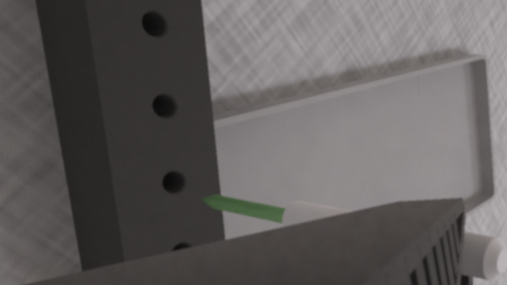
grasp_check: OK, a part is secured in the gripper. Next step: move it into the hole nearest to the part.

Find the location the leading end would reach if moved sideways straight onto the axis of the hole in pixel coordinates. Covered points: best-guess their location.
[219, 191]
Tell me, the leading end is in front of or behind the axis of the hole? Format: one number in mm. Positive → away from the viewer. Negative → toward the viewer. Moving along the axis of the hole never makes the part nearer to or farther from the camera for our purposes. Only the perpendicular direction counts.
-4.7
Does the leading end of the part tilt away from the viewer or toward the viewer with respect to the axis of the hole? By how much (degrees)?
0°
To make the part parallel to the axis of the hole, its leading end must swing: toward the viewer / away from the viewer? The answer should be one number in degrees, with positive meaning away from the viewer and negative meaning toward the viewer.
0
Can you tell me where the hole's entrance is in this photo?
[174, 182]
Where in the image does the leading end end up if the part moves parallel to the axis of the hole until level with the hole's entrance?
[156, 189]
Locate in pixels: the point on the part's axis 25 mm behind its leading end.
[261, 211]
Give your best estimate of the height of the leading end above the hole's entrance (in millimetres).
22.4
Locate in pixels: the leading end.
[202, 199]
